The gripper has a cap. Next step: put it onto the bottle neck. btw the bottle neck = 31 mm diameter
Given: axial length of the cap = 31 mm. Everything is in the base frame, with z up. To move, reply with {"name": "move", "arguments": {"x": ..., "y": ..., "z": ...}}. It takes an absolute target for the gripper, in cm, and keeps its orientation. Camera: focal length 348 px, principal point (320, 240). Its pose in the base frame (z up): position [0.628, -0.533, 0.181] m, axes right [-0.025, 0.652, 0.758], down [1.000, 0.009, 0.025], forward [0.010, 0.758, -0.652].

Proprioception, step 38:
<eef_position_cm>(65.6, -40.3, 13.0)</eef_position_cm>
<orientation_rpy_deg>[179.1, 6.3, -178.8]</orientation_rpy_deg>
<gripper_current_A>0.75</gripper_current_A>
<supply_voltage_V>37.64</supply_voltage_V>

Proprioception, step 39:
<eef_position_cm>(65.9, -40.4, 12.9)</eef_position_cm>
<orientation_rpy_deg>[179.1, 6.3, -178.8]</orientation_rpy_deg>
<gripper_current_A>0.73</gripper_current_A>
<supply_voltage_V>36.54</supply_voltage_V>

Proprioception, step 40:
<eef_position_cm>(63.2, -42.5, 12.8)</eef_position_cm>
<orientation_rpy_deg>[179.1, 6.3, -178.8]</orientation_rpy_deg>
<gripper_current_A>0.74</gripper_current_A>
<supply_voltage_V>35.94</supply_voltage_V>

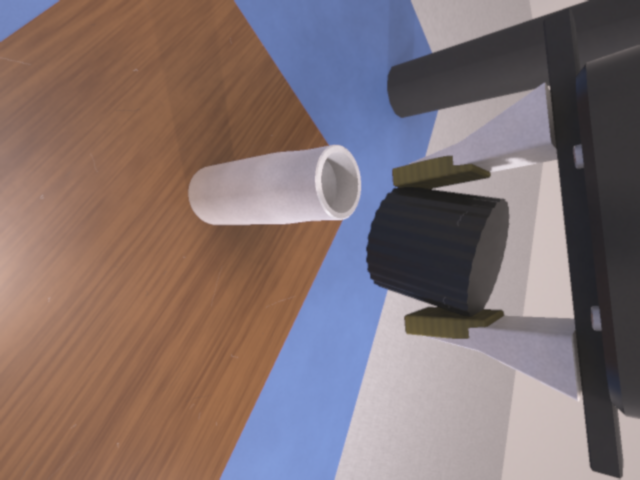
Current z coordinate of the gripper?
12.8
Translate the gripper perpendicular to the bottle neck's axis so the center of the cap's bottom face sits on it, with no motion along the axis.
{"name": "move", "arguments": {"x": 61.0, "y": -41.8, "z": 12.8}}
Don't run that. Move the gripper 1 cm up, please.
{"name": "move", "arguments": {"x": 63.2, "y": -42.5, "z": 13.8}}
